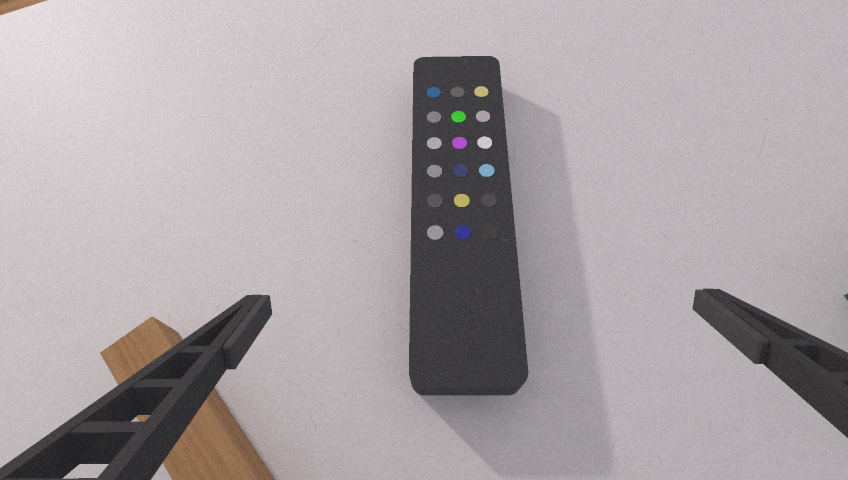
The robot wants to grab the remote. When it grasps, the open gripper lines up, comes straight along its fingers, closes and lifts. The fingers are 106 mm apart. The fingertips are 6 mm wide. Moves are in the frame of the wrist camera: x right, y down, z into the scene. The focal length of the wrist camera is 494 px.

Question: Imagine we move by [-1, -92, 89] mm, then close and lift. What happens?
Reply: The fingers miss it, and close on air.

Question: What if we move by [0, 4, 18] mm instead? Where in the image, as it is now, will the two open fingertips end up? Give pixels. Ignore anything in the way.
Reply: [291, 311] and [658, 306]

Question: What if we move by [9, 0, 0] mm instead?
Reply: [305, 305] and [727, 300]
